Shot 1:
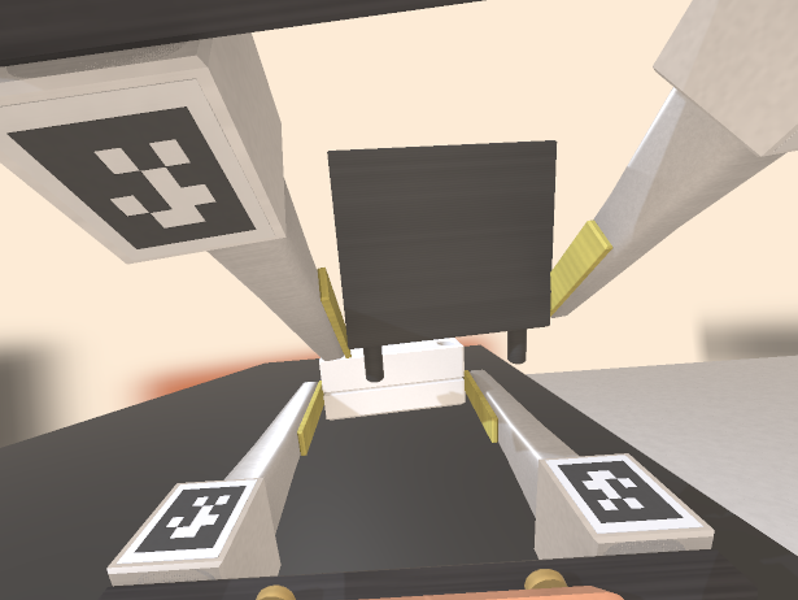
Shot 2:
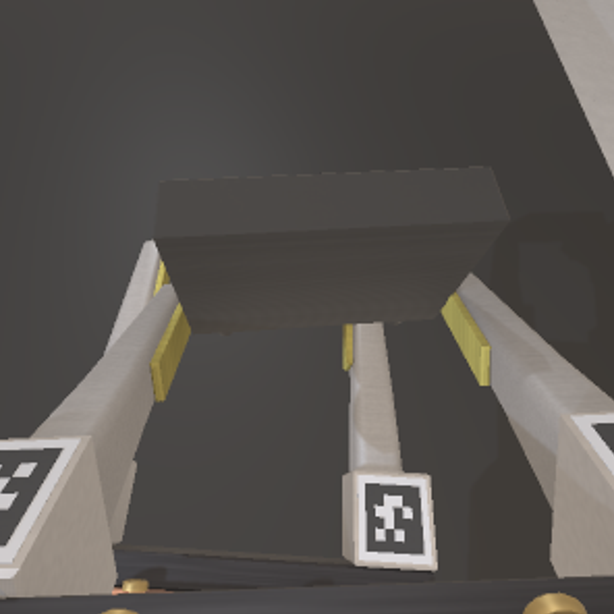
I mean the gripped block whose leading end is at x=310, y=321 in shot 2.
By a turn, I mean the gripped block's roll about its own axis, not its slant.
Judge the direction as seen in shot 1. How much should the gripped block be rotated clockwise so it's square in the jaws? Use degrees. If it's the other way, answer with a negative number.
+2

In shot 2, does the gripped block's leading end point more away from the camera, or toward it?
away
